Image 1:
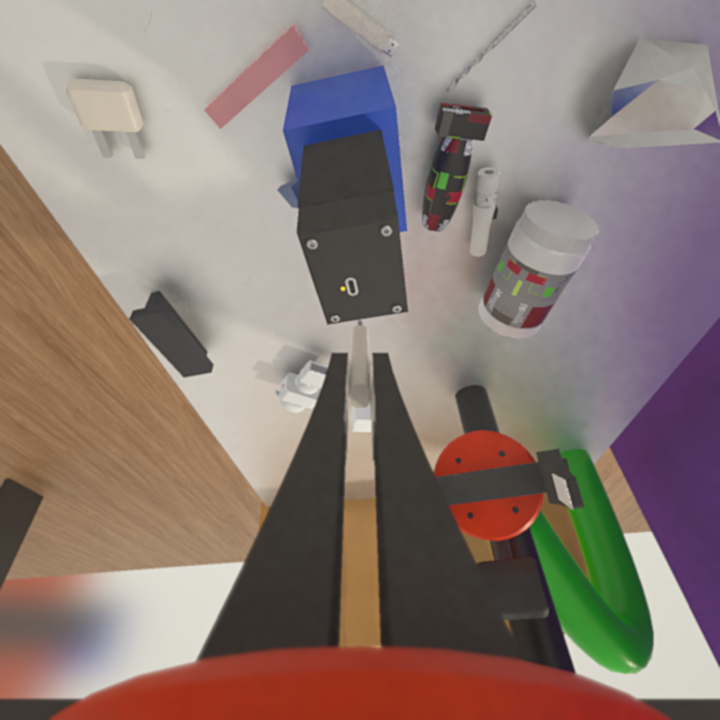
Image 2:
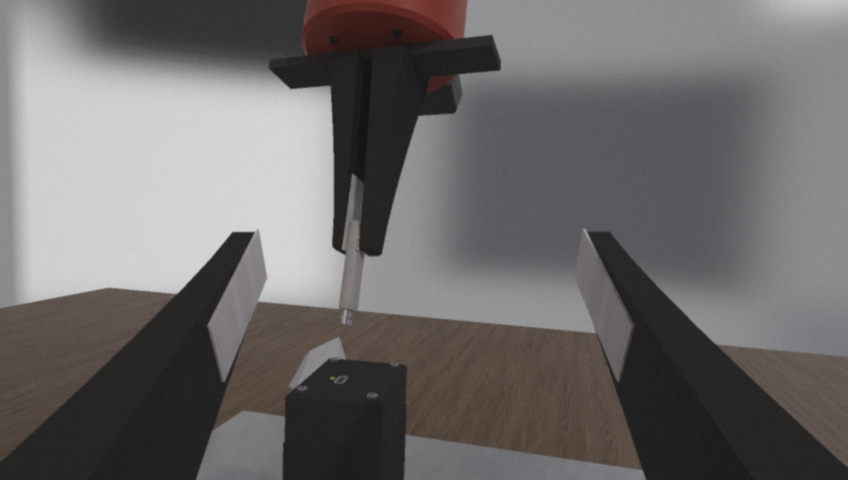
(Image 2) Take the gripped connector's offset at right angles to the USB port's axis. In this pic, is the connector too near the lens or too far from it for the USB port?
Too near

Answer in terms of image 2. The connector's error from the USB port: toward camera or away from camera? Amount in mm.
Toward camera, 2.3 mm.

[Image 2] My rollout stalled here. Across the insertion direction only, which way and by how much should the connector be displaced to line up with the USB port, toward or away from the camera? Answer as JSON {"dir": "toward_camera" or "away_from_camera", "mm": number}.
{"dir": "away_from_camera", "mm": 2.3}

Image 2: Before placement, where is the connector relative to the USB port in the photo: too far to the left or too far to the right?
It's too far to the right.

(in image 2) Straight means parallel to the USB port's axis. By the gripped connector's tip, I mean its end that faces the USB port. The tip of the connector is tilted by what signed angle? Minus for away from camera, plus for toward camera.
+18°

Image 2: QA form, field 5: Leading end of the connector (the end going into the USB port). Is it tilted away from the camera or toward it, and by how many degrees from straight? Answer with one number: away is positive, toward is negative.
-18°

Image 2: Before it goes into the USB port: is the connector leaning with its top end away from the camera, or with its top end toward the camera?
away

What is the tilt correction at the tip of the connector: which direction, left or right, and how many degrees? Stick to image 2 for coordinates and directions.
Right, 6°

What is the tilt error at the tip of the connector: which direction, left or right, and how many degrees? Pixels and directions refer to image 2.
Left, 6°
